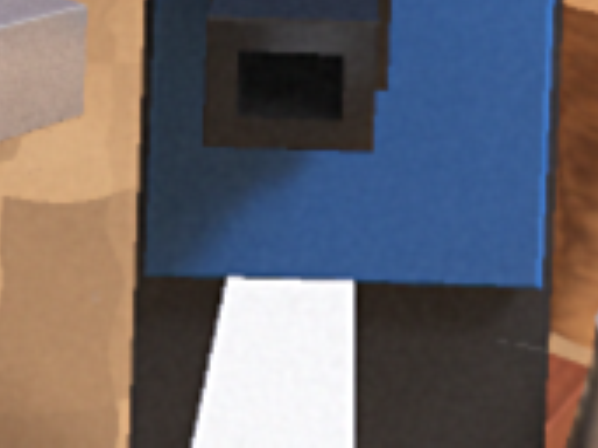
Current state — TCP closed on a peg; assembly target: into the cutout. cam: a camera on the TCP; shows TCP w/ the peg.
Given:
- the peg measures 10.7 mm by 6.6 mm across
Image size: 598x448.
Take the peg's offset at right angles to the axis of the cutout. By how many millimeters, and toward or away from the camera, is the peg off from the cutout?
11.1 mm away from the camera.
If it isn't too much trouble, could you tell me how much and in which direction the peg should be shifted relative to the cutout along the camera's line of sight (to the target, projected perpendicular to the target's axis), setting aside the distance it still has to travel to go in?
11.1 mm toward the camera
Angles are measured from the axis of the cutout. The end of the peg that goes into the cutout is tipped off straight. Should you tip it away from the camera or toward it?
toward
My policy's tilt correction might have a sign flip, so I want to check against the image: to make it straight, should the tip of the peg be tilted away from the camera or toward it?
The tip should be tilted toward the camera.
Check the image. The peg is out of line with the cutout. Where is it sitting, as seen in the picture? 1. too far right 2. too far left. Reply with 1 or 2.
1
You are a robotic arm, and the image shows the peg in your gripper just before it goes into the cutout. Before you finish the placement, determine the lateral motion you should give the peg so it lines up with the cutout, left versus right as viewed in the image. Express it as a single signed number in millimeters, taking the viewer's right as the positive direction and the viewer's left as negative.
-2.5 mm
